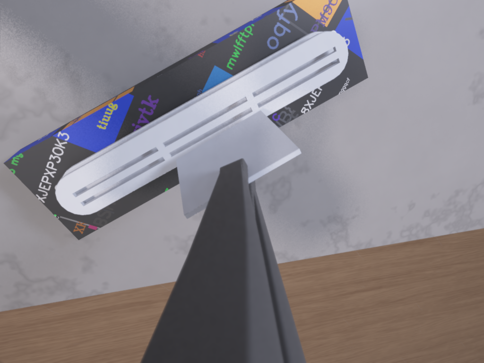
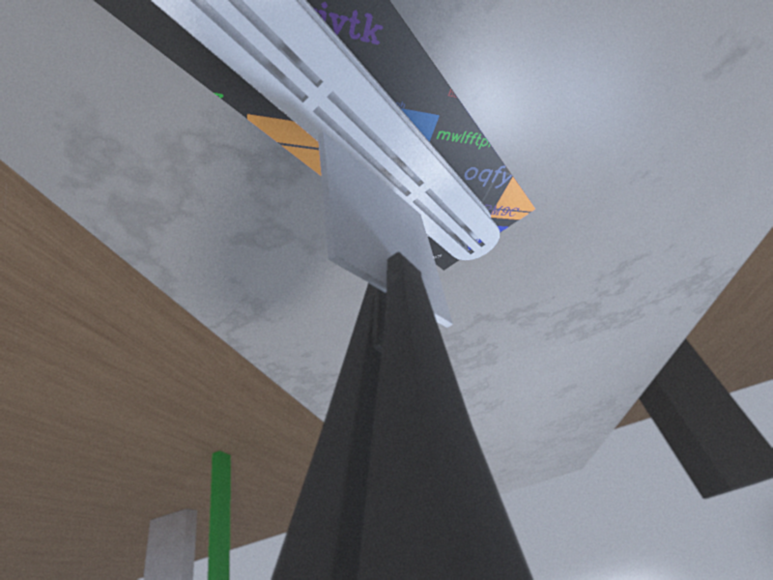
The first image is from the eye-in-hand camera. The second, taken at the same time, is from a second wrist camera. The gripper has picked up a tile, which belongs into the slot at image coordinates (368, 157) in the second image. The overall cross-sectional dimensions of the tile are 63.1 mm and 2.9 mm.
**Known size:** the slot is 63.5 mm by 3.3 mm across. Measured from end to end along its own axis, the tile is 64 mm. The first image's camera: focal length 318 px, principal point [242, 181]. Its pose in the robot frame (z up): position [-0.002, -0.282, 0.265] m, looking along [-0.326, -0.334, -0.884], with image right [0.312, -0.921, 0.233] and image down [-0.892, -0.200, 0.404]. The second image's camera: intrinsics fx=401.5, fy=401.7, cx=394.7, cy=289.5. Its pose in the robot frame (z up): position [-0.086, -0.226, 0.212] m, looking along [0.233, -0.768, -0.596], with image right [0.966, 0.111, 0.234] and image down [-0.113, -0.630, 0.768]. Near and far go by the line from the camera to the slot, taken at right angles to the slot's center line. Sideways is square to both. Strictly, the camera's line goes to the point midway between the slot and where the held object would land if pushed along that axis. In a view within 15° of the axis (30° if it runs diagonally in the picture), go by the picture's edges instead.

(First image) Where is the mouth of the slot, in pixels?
[210, 132]

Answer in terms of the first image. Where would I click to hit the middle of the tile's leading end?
[219, 136]

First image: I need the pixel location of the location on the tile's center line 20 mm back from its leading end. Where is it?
[224, 148]

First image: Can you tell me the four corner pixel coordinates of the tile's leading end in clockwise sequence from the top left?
[176, 159], [260, 110], [262, 113], [178, 162]

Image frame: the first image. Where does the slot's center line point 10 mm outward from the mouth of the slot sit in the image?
[213, 136]

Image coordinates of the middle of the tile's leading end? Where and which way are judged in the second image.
[375, 179]

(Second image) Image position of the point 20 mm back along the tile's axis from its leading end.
[381, 210]

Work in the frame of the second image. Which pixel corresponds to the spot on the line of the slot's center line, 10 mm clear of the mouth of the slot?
[372, 170]

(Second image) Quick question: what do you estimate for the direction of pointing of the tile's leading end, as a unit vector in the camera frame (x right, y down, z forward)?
[-0.16, -0.79, 0.59]

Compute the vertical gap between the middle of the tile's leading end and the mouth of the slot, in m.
0.0118

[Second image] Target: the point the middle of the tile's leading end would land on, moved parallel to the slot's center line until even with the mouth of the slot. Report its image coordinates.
[370, 163]

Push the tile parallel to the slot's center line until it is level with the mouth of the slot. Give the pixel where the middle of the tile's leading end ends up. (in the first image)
[216, 131]

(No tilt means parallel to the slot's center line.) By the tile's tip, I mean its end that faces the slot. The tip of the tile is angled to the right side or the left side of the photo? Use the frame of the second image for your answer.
It is angled to the right side.

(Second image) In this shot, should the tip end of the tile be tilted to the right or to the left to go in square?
It should be tilted to the left.

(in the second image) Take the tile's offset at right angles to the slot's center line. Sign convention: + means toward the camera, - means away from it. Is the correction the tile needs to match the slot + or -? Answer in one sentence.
The correction is +.

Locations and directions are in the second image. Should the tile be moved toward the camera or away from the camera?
toward the camera

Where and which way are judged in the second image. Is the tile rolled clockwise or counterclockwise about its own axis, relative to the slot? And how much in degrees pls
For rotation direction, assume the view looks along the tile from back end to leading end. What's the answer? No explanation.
2° counterclockwise

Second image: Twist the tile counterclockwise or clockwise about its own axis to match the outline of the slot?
clockwise
